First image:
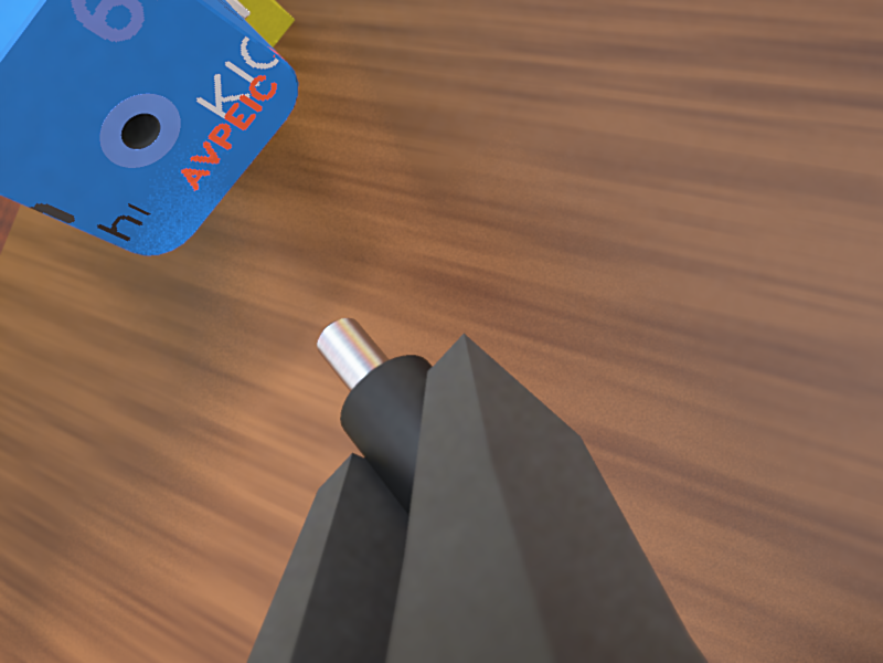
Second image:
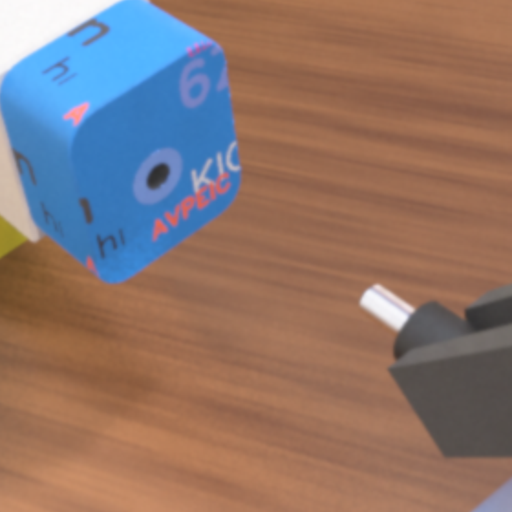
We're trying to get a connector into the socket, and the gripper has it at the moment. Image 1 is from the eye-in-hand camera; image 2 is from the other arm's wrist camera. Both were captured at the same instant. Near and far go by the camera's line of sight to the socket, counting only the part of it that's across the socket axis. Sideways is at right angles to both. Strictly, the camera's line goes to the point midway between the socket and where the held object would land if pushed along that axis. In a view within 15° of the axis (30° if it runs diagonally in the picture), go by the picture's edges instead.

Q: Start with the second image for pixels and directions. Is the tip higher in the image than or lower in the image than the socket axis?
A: higher
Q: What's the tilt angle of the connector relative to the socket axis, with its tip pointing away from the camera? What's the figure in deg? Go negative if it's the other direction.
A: 0
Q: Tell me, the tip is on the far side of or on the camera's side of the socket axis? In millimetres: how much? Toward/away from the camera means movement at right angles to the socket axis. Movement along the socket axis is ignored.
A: 1 mm to the far side
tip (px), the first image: (334, 332)
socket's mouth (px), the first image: (140, 131)
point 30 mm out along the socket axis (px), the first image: (240, 257)
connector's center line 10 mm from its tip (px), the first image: (382, 390)
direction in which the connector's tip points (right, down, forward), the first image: [-0.56, -0.62, 0.55]
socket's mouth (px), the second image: (158, 176)
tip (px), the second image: (367, 296)
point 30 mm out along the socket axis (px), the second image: (267, 254)
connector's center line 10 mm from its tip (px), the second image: (413, 328)
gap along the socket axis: 50 mm
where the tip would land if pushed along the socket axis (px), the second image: (172, 160)
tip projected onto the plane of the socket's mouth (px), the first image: (149, 105)
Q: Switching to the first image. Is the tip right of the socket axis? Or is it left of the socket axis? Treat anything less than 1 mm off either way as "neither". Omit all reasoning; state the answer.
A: right
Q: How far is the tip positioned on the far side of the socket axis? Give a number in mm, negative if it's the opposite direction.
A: -3
